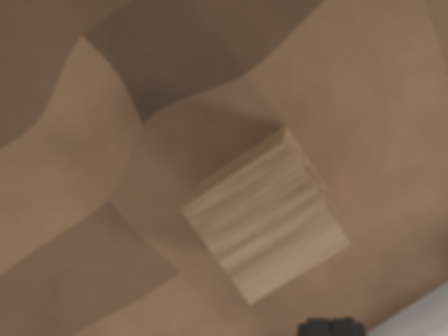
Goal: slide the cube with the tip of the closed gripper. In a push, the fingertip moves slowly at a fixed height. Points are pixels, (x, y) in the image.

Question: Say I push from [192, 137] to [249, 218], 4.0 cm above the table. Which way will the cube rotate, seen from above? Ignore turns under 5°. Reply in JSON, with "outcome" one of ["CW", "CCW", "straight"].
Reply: {"outcome": "CCW"}
